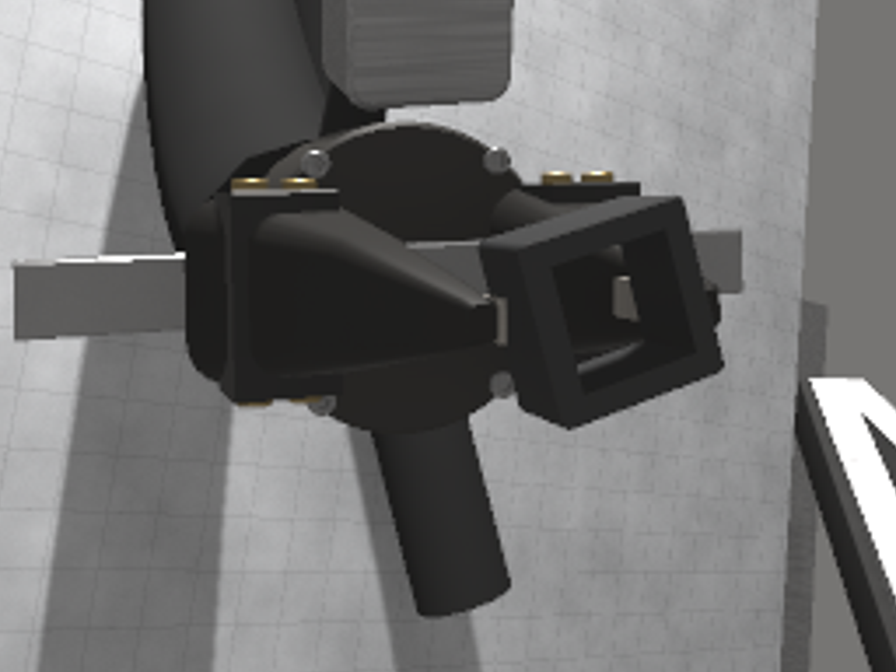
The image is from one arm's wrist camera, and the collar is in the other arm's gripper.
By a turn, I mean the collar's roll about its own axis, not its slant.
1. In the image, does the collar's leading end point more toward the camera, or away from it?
toward

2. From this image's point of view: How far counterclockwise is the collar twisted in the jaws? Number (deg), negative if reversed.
14

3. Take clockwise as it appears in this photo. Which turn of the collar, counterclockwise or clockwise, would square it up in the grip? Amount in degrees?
14 deg clockwise

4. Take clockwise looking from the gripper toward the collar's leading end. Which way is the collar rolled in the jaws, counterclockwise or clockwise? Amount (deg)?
14 deg clockwise

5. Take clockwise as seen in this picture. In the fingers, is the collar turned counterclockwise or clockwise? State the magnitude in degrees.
14 deg counterclockwise
